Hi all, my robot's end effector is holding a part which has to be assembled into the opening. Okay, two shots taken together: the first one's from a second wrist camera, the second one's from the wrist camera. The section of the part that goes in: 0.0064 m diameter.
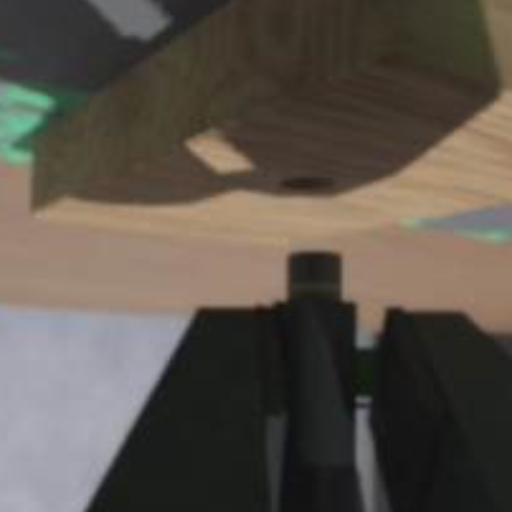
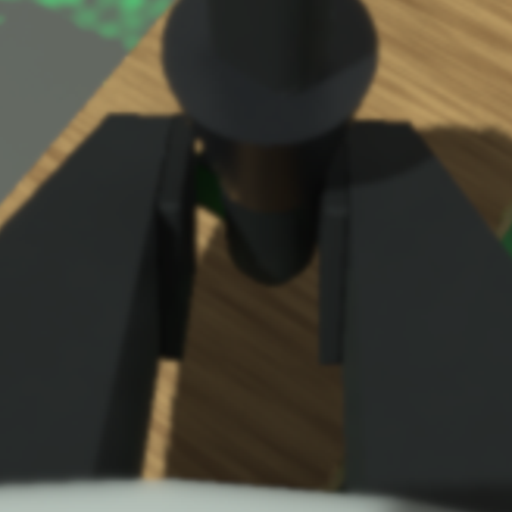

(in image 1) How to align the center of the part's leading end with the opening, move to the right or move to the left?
Left
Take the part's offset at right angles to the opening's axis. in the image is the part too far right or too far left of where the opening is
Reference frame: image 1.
too far right
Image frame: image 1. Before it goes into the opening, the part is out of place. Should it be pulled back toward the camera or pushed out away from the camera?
Pushed out
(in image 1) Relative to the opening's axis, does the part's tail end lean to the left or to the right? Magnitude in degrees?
0.0°
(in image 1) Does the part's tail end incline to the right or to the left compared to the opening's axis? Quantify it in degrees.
0.0°
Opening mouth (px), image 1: (307, 183)
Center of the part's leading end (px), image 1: (314, 254)
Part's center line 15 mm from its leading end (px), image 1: (313, 385)
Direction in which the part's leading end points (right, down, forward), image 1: [0.02, -1.00, 0.07]
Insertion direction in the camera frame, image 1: [0.02, -1.00, 0.07]
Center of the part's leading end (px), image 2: (272, 260)
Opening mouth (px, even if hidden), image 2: (274, 240)
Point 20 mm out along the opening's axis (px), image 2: (273, 165)
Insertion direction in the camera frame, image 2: [-0.03, 0.43, 0.90]
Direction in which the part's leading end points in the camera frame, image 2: [-0.03, 0.43, 0.90]
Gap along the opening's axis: 10 mm
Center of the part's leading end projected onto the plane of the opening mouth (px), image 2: (272, 293)
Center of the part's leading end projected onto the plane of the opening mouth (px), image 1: (315, 170)
